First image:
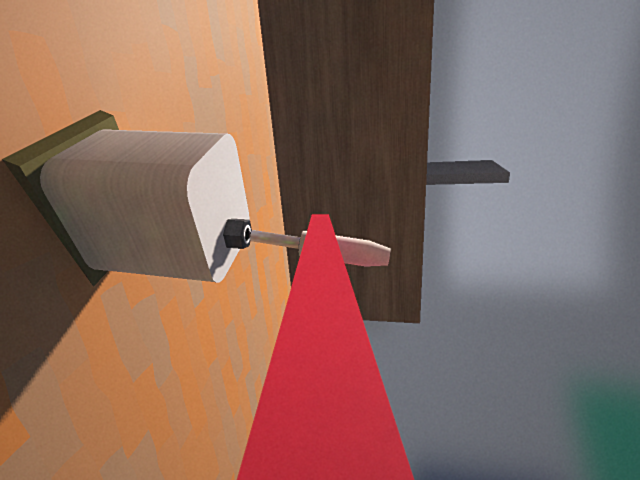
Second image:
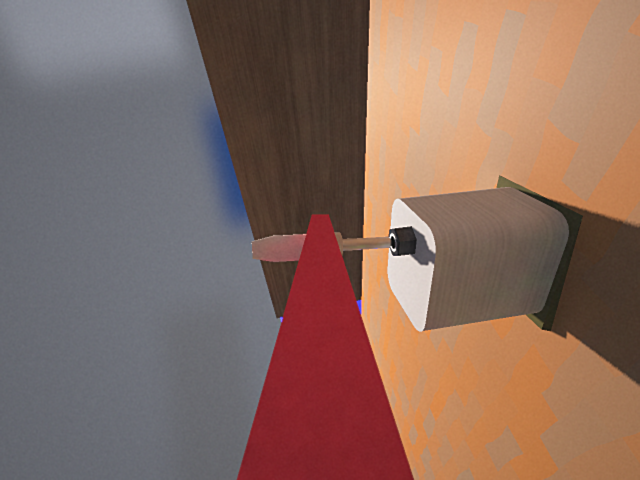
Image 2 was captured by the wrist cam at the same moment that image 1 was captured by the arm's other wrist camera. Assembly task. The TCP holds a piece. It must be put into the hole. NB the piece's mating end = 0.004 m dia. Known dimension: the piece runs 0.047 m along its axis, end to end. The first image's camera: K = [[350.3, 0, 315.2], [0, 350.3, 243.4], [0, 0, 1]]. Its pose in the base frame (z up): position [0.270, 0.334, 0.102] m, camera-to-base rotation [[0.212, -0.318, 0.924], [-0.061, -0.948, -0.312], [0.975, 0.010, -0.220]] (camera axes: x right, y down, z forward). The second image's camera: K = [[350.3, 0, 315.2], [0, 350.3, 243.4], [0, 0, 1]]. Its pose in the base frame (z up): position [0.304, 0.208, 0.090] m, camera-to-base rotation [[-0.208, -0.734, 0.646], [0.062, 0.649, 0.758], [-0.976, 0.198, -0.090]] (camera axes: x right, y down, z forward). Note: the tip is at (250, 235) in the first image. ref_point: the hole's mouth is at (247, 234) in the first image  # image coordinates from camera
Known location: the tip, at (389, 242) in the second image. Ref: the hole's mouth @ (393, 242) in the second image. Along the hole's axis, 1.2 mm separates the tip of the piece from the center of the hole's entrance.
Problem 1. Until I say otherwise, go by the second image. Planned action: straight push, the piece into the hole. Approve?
No. Swing the piece's back end 3.5 deg toward the bottom of the picture and 3.0 deg further from the camera, pivoting on its tip. Then guide it straight in.
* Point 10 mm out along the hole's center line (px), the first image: (275, 236)
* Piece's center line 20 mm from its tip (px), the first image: (307, 244)
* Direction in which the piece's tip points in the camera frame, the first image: [-0.98, -0.15, 0.12]
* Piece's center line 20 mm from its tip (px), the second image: (334, 245)
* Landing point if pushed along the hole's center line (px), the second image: (393, 241)
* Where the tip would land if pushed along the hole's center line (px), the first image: (247, 235)
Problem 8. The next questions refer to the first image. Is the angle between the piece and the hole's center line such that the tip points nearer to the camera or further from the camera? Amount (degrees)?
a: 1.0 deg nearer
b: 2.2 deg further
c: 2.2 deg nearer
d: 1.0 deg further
c
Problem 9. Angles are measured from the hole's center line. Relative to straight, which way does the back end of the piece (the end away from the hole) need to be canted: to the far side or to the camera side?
Camera side
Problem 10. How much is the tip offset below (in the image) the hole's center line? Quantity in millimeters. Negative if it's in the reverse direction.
+0.3
